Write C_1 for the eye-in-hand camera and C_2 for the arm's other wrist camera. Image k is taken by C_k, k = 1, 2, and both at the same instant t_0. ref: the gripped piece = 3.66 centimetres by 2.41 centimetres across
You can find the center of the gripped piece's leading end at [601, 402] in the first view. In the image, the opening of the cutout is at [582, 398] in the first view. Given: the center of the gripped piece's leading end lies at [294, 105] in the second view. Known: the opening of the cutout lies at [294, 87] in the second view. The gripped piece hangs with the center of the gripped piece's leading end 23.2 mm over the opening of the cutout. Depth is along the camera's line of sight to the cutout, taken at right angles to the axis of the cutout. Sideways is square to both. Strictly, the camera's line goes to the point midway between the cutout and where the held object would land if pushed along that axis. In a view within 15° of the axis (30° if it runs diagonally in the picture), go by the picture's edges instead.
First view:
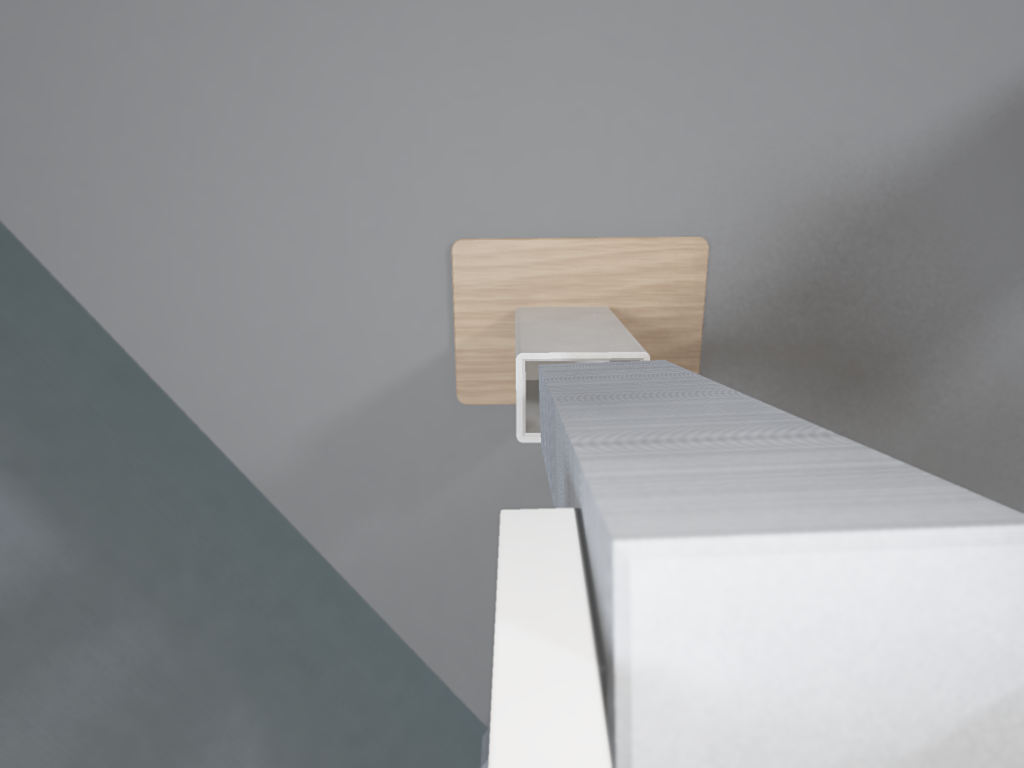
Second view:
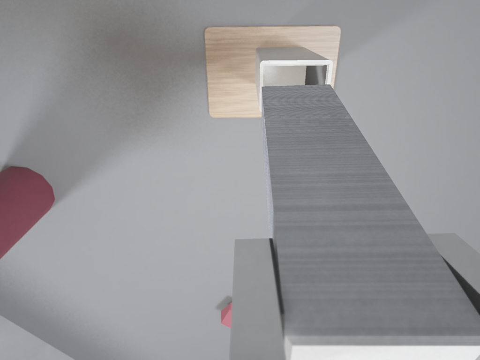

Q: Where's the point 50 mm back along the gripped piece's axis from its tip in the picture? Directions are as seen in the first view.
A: [634, 440]

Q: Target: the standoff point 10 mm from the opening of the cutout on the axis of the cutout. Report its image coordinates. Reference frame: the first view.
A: [585, 407]

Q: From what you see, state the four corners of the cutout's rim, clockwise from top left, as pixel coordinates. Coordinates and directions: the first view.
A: [525, 361], [640, 360], [637, 433], [525, 434]

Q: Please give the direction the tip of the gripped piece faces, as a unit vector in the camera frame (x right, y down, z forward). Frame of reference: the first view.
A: [-0.01, -0.15, 0.99]

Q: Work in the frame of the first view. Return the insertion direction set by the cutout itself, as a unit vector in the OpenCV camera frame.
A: [0.00, -0.29, 0.96]

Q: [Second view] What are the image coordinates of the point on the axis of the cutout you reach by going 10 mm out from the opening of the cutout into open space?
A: [297, 90]

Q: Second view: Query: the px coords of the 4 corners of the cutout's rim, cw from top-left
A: [265, 65], [327, 65], [322, 107], [263, 107]

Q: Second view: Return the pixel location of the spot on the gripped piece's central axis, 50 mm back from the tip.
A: [307, 150]

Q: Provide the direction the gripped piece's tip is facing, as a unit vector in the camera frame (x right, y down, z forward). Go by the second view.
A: [0.02, -0.59, 0.80]

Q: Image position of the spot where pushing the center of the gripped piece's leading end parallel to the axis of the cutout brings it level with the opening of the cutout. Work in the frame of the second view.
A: [288, 96]

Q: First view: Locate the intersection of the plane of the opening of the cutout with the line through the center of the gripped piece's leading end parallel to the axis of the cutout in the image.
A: [592, 381]

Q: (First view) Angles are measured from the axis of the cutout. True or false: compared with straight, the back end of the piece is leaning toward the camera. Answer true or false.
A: true

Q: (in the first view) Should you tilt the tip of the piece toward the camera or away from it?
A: toward

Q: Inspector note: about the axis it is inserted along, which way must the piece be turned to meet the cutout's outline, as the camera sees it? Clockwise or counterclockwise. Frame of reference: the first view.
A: clockwise

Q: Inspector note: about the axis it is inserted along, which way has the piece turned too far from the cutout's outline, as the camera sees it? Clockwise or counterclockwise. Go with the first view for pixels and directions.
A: counterclockwise

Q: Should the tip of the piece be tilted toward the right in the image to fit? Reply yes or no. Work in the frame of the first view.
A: yes

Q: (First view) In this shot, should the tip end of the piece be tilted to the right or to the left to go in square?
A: It should be tilted to the right.

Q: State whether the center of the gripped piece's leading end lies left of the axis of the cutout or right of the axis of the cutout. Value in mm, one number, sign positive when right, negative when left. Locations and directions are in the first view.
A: +5.2

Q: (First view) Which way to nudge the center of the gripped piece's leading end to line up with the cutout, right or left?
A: Left

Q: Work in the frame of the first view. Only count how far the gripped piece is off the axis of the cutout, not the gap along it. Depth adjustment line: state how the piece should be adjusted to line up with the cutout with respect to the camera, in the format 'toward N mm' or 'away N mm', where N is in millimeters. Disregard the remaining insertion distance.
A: away 4.2 mm
